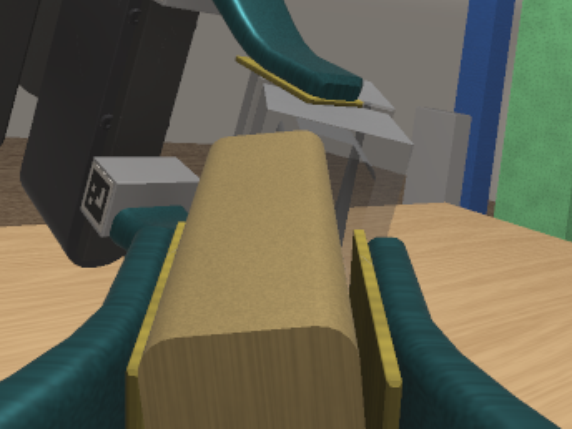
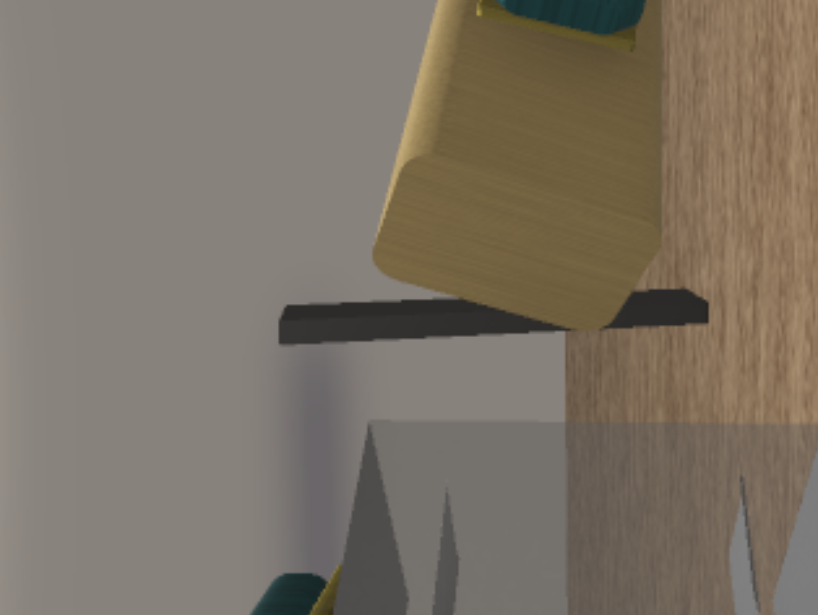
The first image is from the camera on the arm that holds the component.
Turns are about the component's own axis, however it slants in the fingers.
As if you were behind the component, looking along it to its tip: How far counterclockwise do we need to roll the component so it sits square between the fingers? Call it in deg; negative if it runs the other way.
-7.9

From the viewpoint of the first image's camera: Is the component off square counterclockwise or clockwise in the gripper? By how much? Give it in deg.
counterclockwise, 7.9°

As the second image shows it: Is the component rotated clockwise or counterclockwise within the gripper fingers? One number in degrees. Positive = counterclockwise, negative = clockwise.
-7.9

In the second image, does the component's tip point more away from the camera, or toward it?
toward

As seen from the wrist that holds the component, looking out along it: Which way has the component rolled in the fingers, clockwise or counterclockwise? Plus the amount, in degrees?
counterclockwise, 7.9°
